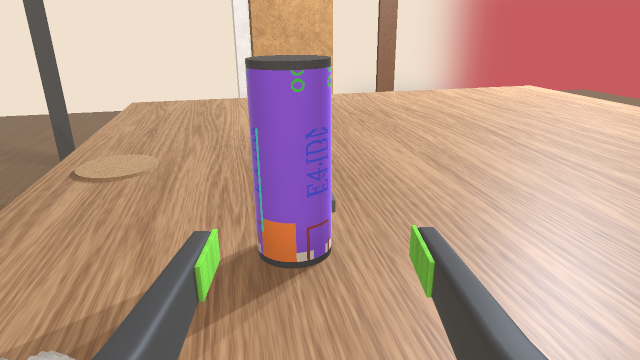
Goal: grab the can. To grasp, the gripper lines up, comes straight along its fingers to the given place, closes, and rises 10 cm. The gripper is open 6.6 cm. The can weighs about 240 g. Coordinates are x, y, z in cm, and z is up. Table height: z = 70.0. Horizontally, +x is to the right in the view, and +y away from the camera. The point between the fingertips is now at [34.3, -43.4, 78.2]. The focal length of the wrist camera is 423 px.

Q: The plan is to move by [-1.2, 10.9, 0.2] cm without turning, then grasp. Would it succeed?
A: No.

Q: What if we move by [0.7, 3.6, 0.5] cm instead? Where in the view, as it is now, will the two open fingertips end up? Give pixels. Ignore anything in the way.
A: [254, 192] and [410, 189]

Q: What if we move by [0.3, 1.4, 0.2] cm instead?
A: [235, 221] and [412, 218]
